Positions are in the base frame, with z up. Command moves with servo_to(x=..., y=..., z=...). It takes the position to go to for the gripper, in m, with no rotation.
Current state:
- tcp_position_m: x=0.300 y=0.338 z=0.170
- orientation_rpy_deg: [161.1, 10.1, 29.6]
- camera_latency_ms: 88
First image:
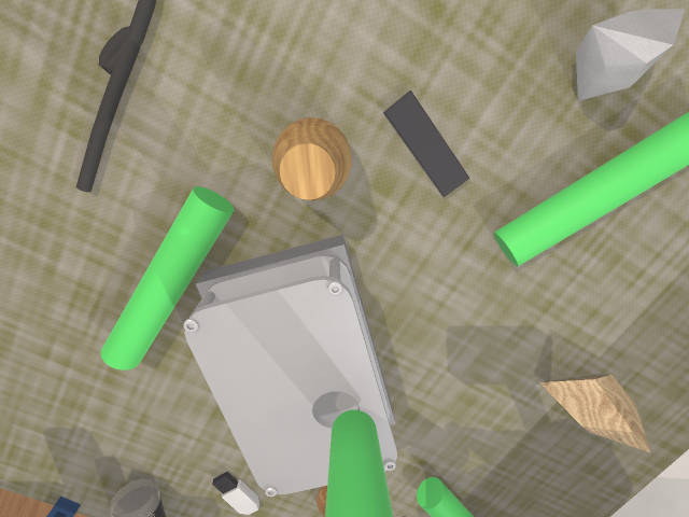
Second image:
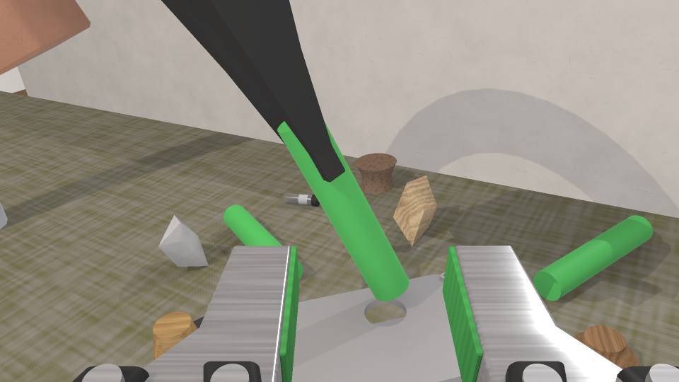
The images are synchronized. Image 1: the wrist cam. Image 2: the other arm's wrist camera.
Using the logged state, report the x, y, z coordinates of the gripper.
x=0.300 y=0.338 z=0.170
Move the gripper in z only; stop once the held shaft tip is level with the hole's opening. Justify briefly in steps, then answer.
Now at x=0.300 y=0.338 z=0.170
Move by x=0.000 y=0.000 z=-0.010
x: 0.300 + 0.000 = 0.300
y: 0.338 + 0.000 = 0.338
z: 0.170 - 0.010 = 0.160
=> servo_to(x=0.300, y=0.338, z=0.160)
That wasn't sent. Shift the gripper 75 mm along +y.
servo_to(x=0.300, y=0.413, z=0.170)
